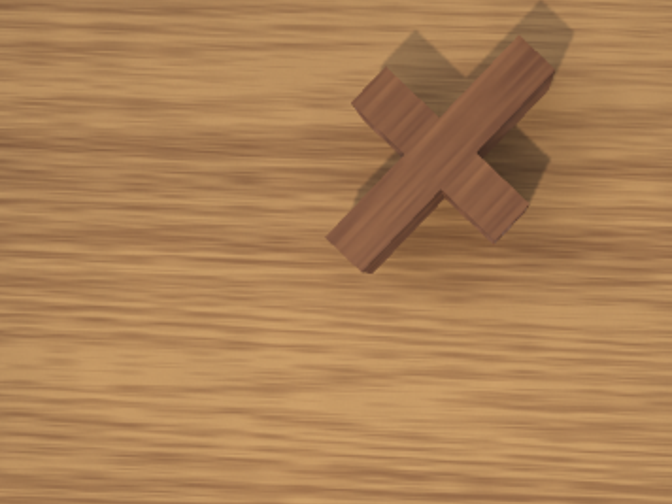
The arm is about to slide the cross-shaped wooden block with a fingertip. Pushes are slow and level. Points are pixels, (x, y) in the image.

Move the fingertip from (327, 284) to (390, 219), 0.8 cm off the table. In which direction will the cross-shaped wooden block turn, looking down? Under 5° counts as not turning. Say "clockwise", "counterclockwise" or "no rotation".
no rotation
